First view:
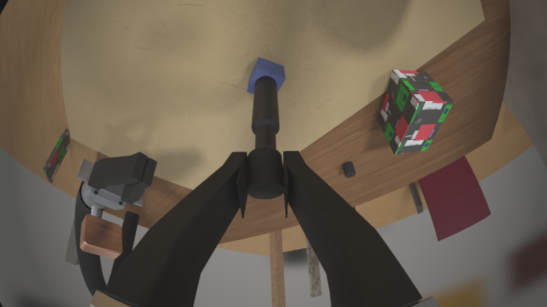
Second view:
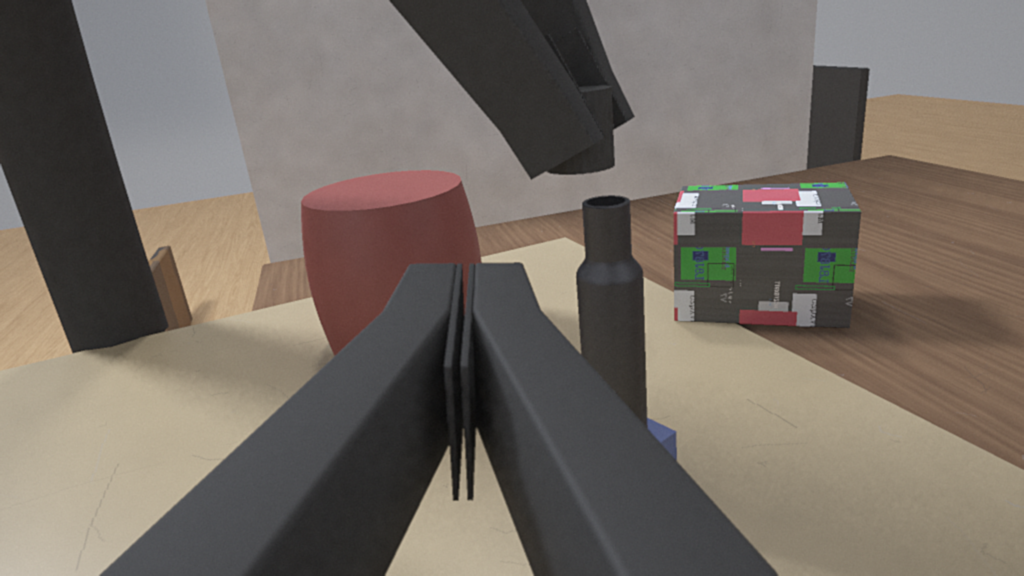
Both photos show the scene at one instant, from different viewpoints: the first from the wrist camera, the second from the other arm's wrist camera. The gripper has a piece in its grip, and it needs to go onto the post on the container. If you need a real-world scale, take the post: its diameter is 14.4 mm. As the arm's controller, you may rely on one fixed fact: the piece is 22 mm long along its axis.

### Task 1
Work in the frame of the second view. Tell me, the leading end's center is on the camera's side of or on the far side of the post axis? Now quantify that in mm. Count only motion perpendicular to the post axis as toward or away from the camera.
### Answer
far side, 2.2 mm
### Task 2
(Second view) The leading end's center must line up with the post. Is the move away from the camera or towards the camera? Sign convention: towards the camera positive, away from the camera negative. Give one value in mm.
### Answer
2.2
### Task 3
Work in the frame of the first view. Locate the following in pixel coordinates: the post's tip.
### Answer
(265, 152)
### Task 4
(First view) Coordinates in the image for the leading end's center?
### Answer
(264, 158)
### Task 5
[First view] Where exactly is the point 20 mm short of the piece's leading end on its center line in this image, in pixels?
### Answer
(265, 187)
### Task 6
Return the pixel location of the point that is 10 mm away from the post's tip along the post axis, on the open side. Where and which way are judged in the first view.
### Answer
(265, 164)
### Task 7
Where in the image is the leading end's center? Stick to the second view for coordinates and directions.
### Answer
(580, 167)
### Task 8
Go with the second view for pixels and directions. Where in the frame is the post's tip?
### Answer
(605, 201)
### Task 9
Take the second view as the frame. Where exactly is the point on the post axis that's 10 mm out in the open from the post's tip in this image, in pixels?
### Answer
(604, 168)
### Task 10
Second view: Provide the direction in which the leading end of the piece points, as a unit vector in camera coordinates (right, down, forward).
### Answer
[0.10, 0.93, 0.34]
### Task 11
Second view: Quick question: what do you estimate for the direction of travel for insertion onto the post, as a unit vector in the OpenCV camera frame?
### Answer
[0.10, 0.92, 0.37]
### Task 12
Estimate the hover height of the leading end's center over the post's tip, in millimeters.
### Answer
10.1 mm
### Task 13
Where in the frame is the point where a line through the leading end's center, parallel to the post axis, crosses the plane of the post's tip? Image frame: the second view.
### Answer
(582, 200)
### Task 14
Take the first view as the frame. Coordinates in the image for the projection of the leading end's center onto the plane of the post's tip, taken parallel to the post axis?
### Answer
(264, 145)
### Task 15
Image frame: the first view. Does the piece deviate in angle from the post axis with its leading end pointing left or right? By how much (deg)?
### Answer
left, 1°
